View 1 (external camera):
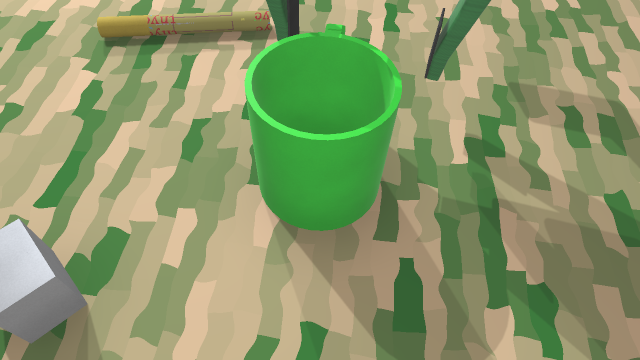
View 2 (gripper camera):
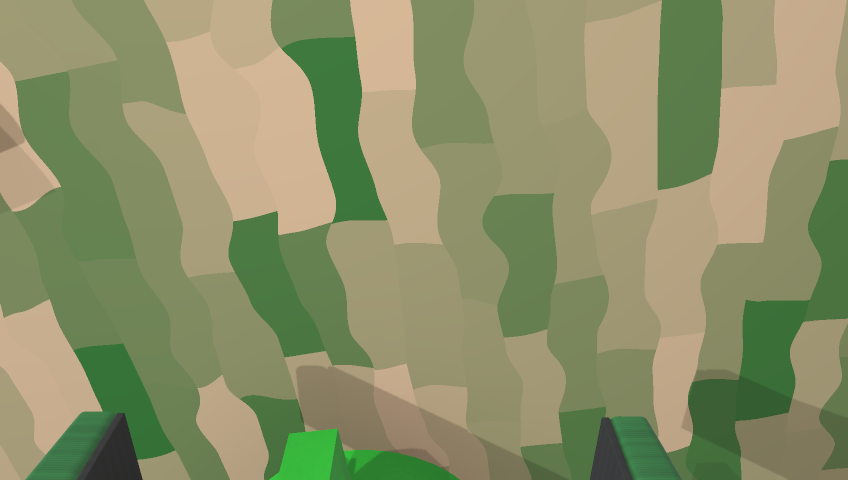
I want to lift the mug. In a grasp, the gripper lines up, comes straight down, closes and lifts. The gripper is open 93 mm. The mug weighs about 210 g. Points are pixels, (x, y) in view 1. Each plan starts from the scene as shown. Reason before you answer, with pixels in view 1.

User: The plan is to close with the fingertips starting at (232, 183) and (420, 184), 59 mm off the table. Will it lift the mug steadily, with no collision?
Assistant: Way in: clear.
The fingers overlap it by 26 mm from their tips.
They only catch its edge, so the first finger pushes it aside.
Answer: No.

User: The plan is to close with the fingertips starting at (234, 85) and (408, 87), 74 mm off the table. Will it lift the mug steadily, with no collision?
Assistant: Way in: clear.
The fingers overlap it by 11 mm from their tips.
Width at the pads: 78 mm
Once gripped, the pads press on it head-on.
Weight: about 210 g
Center of mass: (322, 135), 3 mm horizontally from the middle of where it's gripped
The pads can hold that.
Answer: Yes.

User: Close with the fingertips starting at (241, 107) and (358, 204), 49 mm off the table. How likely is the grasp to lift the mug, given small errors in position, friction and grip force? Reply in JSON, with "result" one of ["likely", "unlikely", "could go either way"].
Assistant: Way in: clear.
The fingers overlap it by 36 mm from their tips.
Width at the pads: 73 mm
Once gripped, the pads press on it about 20° from head-on.
Weight: about 210 g
Center of mass: (322, 135), 29 mm horizontally from the middle of where it's gripped
The pads can hold that.
Answer: {"result": "likely"}

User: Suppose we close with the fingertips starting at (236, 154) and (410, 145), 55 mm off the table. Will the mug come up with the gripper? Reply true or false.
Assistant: Way in: clear.
The fingers overlap it by 29 mm from their tips.
Width at the pads: 74 mm
Once gripped, the pads press on it about 20° from head-on.
Weight: about 210 g
Center of mass: (322, 135), 28 mm horizontally from the middle of where it's gripped
The pads can hold that.
Answer: true

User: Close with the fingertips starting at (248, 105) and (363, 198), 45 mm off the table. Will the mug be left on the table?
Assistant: Way in: clear.
The fingers overlap it by 39 mm from their tips.
Width at the pads: 77 mm
Once gripped, the pads press on it about 10° from head-on.
Weight: about 210 g
Center of mass: (322, 135), 22 mm horizontally from the middle of where it's gripped
The pads can hold that.
Answer: No
